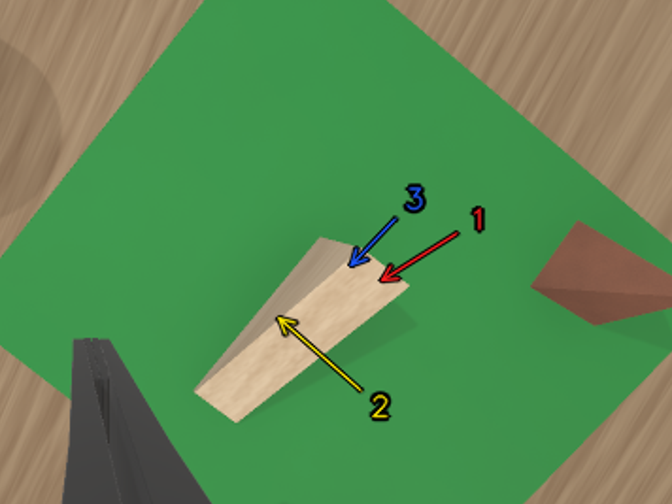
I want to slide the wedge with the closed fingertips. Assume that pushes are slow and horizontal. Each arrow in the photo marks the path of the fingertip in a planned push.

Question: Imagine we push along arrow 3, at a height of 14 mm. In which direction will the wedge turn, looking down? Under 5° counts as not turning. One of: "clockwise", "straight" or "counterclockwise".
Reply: straight
